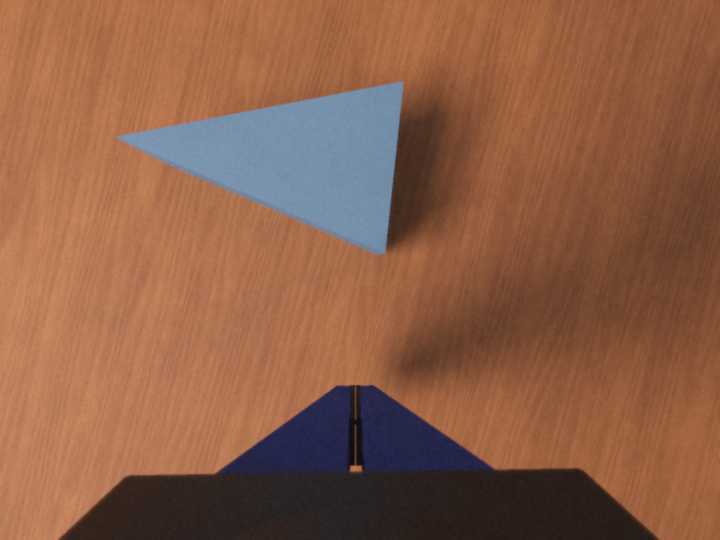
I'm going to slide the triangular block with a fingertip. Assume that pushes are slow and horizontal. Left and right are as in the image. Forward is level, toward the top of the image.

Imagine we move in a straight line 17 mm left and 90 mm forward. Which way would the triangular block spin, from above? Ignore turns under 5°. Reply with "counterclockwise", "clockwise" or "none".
counterclockwise

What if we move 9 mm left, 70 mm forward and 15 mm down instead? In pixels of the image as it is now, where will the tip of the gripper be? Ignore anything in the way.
(335, 244)

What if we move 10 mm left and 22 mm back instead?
(332, 454)

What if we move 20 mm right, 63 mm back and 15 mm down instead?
(398, 523)

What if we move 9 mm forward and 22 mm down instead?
(355, 368)

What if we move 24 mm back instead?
(355, 458)
